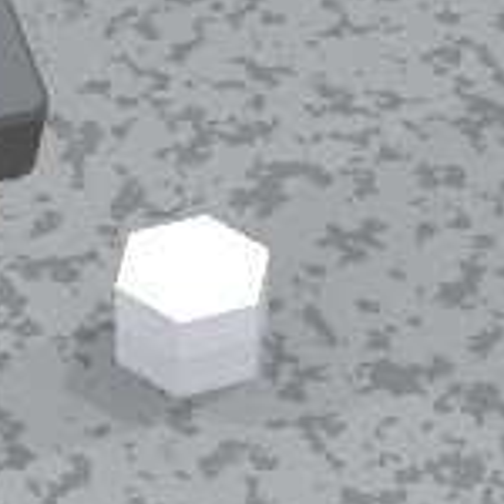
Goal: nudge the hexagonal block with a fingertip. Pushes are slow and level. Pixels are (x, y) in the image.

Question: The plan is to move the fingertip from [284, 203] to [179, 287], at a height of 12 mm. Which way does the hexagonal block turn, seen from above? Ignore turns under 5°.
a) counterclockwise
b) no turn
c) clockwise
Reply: a
